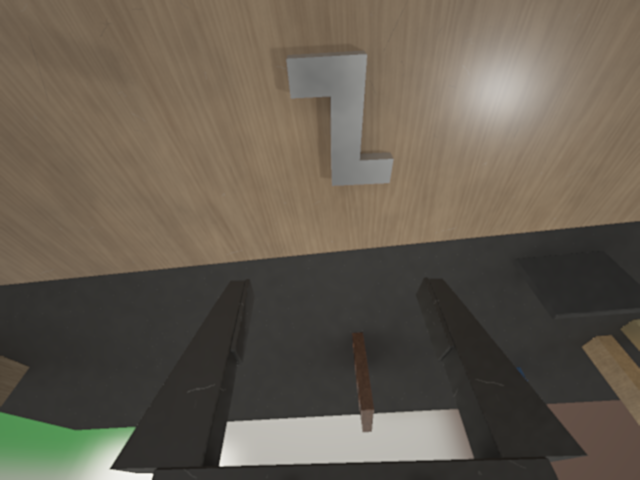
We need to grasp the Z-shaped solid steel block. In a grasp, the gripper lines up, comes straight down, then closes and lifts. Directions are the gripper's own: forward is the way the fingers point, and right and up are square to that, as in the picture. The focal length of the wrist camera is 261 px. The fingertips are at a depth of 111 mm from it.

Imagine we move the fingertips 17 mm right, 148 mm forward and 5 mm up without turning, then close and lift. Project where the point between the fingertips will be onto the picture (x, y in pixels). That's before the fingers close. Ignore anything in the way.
[346, 131]

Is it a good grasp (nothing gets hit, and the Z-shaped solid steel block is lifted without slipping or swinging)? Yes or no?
Yes

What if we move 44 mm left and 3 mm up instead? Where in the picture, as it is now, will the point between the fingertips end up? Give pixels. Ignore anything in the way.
[229, 283]

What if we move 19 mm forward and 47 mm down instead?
[329, 305]

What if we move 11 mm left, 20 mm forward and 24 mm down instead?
[310, 281]

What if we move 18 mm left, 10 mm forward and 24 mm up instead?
[293, 229]

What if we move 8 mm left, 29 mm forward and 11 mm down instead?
[317, 253]

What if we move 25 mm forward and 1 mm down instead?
[333, 245]

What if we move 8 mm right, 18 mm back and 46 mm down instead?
[348, 369]

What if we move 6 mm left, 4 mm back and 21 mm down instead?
[321, 319]
